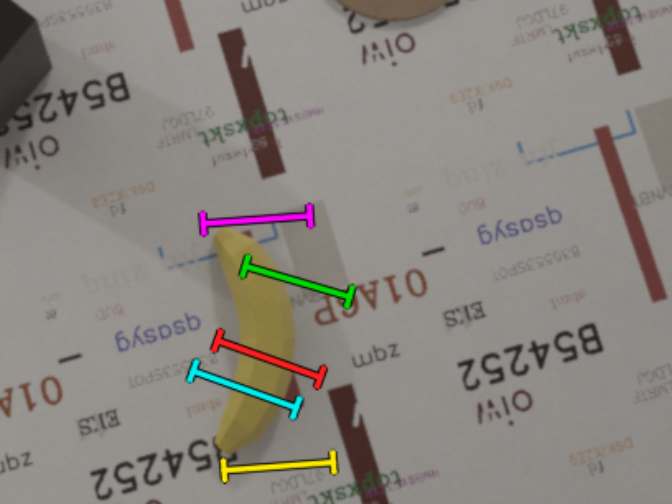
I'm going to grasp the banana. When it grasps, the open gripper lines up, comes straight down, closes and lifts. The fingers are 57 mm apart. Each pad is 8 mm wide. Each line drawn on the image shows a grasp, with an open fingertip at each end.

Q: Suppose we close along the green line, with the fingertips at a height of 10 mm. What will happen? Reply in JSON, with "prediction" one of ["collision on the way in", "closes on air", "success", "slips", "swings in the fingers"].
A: {"prediction": "collision on the way in"}
